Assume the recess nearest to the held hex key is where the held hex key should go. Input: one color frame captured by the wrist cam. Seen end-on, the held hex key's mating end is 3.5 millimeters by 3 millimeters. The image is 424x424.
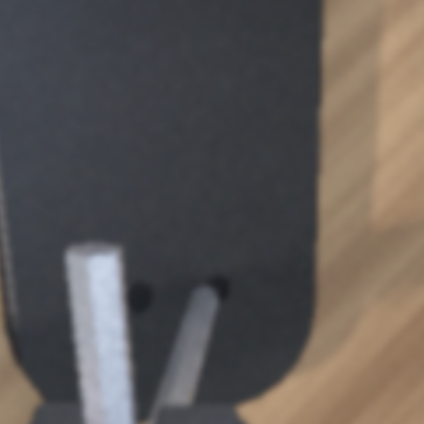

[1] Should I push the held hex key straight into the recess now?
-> No. Tilt the held hex key's tail end 29° to the right, pivoting on its tip. Shift the held hex key 2.8 mm to the right. Then push it straight in.
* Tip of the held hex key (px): [205, 297]
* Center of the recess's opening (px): [217, 290]
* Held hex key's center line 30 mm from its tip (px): [181, 378]
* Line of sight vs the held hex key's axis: 18°
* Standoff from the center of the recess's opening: 2.2 mm
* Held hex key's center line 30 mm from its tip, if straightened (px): [312, 366]
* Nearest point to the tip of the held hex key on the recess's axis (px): [224, 294]
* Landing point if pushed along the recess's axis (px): [198, 293]
